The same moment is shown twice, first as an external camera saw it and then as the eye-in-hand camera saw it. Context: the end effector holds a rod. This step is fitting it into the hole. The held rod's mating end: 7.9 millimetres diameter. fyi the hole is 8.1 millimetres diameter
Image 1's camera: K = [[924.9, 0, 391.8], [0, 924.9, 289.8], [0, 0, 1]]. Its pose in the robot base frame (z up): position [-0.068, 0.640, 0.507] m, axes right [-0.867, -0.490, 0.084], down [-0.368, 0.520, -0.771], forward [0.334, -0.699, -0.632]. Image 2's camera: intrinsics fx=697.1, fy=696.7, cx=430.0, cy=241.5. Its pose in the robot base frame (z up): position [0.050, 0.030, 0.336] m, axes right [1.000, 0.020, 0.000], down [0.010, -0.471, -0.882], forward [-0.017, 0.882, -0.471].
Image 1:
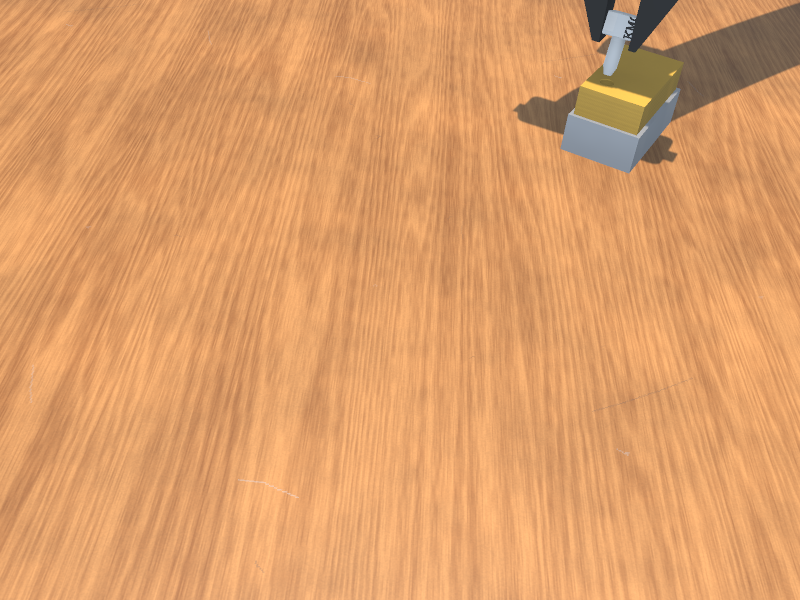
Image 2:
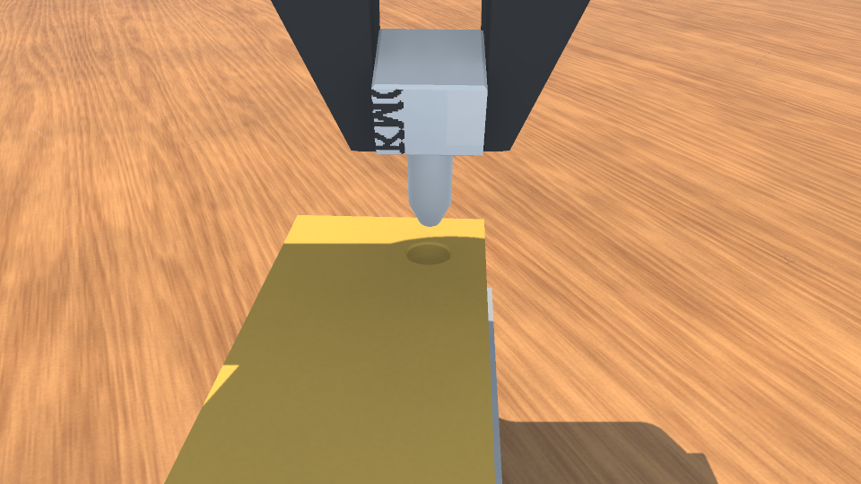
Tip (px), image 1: (607, 74)
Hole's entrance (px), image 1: (607, 82)
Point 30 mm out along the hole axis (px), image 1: (619, 33)
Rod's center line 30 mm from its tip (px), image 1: (624, 21)
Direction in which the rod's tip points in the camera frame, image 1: [-0.22, 0.90, 0.38]
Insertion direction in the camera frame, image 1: [-0.08, 0.77, 0.63]
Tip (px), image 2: (429, 218)
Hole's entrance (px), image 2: (428, 252)
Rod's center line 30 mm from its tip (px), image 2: (430, 81)
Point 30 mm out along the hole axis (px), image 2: (428, 96)
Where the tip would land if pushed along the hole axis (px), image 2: (429, 245)
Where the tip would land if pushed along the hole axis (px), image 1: (605, 84)

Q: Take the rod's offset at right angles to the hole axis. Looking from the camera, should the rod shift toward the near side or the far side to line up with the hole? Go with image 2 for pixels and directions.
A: Near side

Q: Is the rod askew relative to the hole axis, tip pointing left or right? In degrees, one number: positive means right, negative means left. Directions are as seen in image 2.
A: -0.1

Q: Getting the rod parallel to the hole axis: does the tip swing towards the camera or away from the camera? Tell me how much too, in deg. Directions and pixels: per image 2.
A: Towards, 18.0°

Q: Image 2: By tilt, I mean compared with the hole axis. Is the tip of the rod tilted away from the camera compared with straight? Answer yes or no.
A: yes
